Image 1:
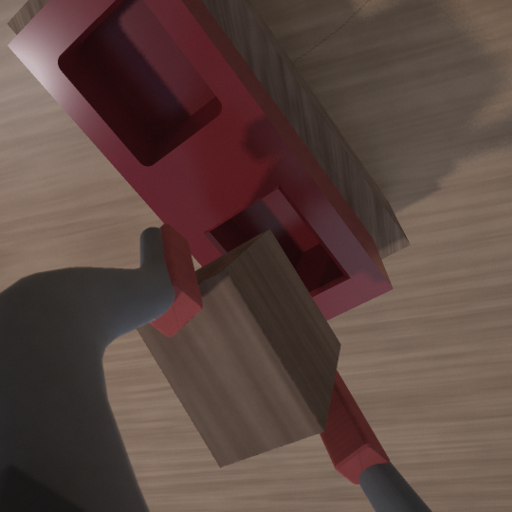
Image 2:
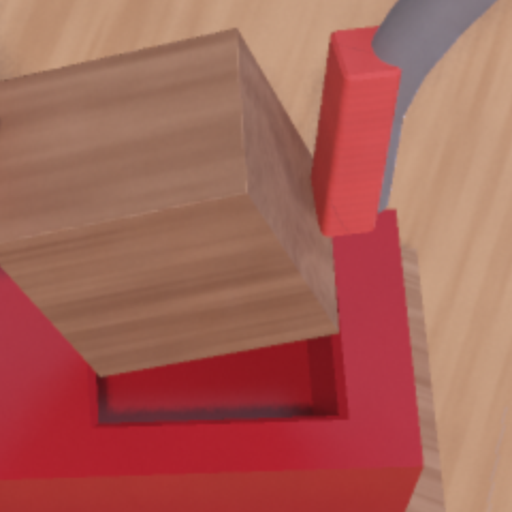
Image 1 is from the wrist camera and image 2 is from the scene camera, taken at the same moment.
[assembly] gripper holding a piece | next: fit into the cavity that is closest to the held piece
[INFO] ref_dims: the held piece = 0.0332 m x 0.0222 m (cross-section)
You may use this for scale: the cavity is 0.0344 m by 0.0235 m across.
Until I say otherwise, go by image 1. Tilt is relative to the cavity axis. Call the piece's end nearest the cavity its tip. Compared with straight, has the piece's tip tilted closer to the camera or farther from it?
Farther from the camera.

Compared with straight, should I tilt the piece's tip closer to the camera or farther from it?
Closer to the camera.

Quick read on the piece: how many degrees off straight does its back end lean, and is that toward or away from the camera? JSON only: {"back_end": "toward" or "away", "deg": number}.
{"back_end": "toward", "deg": 19}

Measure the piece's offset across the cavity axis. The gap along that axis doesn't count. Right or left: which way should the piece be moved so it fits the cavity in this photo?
right

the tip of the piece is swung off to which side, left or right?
right

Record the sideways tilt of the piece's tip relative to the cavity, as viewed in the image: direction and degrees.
Right, 11°

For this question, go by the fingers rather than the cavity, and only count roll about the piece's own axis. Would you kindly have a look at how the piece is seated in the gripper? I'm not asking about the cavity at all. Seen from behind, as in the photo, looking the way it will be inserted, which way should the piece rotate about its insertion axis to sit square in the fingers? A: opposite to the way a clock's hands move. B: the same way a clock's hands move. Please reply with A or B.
A

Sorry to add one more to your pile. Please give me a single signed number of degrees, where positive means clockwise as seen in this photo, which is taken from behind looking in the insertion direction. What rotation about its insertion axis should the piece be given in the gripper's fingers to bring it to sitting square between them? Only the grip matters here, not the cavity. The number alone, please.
-9

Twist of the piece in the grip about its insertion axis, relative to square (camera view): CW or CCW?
CW
